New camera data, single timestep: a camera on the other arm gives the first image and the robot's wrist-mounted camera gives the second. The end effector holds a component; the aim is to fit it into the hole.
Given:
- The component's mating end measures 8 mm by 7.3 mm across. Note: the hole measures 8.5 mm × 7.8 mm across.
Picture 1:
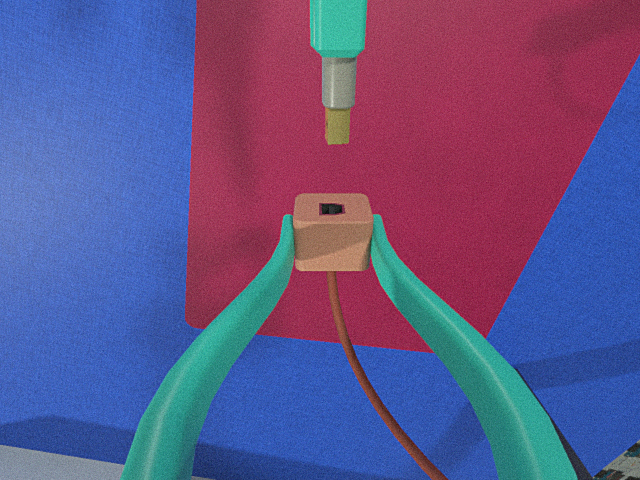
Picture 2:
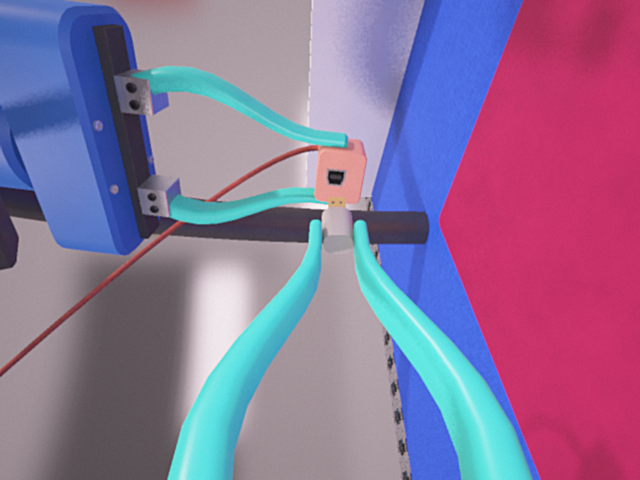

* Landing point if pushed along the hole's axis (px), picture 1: (335, 209)
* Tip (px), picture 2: (336, 203)
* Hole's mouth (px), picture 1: (331, 209)
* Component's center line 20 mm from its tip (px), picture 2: (337, 226)
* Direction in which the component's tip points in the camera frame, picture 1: [0.00, 0.85, 0.53]
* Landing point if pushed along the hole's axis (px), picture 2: (335, 179)
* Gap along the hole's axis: 26.1 mm
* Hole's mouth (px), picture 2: (335, 177)
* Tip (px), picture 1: (337, 141)
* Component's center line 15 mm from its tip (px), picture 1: (338, 94)
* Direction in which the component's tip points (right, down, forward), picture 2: [0.02, -0.56, 0.83]
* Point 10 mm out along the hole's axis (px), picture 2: (336, 186)
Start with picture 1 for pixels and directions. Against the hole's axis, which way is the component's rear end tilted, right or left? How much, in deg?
0°
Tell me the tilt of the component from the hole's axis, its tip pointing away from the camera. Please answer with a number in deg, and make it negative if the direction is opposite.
0
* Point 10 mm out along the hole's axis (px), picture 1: (332, 184)
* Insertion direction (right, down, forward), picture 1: [0.00, 0.85, 0.53]
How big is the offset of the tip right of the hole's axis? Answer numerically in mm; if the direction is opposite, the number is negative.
1.3
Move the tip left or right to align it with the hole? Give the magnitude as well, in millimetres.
1.3 mm left
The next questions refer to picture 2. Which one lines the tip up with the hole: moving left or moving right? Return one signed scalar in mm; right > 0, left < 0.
0.2
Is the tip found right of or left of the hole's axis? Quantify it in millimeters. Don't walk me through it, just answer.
0.2 mm left
